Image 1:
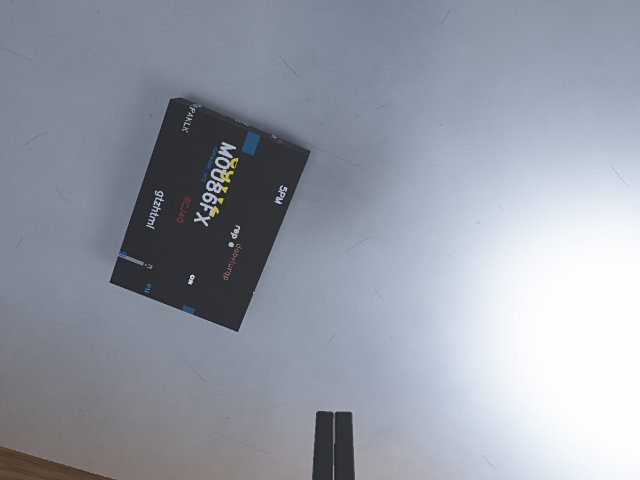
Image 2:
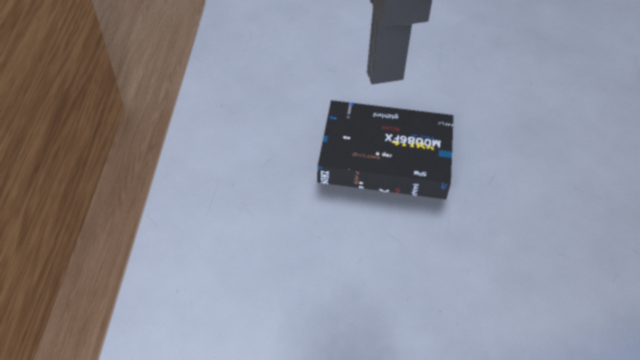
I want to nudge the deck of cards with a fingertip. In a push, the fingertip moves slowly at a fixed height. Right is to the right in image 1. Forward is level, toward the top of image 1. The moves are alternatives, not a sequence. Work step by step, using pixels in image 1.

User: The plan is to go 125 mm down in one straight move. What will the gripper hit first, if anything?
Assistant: Path of the gripper's tip: (333, 437) to (335, 281)
Height above the table: 131 mm to 7 mm
Nothing is in the way.
Answer: Nothing

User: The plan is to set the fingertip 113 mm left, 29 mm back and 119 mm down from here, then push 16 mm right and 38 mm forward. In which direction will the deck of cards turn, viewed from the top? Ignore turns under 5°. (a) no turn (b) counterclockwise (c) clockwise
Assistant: Center of mass: (209, 216)
Path: (95, 341) to (121, 264)
Looking along the push, its line passes 30 mm left of the center of mass.
Pushing on the left turns it clockwise.
Answer: c

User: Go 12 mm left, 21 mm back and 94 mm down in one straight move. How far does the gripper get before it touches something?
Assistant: Path of the gripper's tip: (333, 437) to (305, 351)
Height above the table: 131 mm to 37 mm
Nothing is in the way.
Answer: All the way

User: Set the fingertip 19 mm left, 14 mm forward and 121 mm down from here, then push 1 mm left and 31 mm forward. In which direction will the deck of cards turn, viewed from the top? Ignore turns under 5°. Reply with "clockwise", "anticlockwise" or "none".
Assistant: Center of mass: (209, 216)
Path: (292, 253) to (289, 184)
Looking along the push, its line passes 36 mm right of the center of mass.
Pushing on the right turns it counterclockwise.
Answer: anticlockwise

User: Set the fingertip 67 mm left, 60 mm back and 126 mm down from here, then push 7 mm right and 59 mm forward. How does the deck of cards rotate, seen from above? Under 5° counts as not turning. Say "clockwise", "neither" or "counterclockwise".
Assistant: Center of mass: (209, 216)
Path: (198, 393) to (206, 280)
The line of the push goes through the center of mass.
That leaves almost no lever to turn it.
Answer: neither
